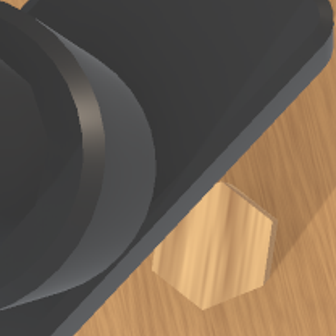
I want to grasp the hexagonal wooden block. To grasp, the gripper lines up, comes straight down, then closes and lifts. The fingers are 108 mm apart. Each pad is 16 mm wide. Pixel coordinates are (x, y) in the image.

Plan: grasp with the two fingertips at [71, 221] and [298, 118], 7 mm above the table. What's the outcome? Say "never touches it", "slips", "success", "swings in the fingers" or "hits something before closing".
never touches it
